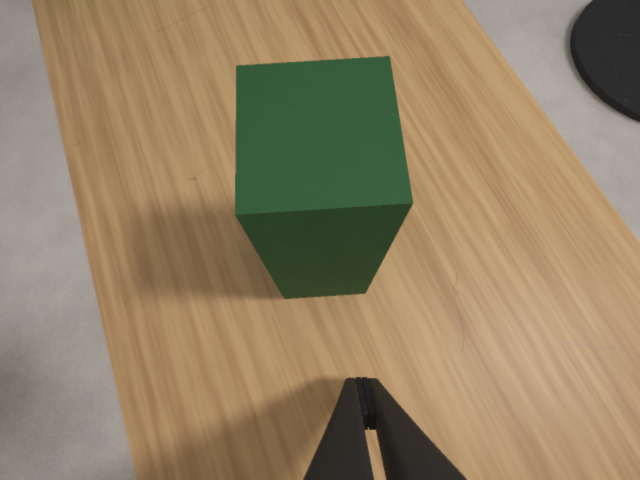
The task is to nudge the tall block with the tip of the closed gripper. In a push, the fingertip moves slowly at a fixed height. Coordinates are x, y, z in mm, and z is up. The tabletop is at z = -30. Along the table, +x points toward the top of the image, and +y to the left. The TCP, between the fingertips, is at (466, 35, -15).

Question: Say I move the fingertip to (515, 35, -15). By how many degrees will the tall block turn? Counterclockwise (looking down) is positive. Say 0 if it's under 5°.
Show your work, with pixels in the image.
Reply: The push goes from (361, 383) to (357, 246).
In the image, it goes mostly up.
The center of mass is at (320, 214). Projected to the push's height, it's at (321, 244).
The push's line passes right of the center of mass.
Pushing up, right of the center of mass, turns it counterclockwise.
Answer: 28

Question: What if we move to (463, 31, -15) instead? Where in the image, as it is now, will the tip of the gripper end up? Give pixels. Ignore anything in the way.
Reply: (373, 392)
